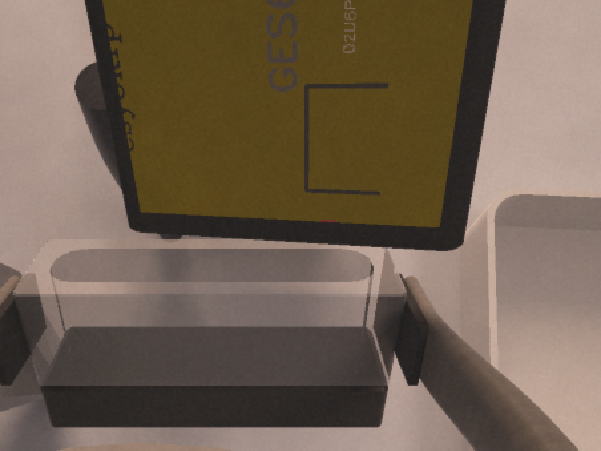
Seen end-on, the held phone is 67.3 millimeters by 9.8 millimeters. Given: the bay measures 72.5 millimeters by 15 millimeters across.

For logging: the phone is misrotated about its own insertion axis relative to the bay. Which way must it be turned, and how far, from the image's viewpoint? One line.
counterclockwise 14.4 degrees
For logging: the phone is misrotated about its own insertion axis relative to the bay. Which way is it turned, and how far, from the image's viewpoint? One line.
clockwise 14.4 degrees
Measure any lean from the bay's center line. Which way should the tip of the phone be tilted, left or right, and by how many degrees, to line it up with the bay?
Left, 3.3 degrees
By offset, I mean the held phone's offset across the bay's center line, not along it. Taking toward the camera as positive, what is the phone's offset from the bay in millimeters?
8 mm
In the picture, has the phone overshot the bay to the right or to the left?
It has overshot to the right.
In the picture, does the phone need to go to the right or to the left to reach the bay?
It needs to go to the left.
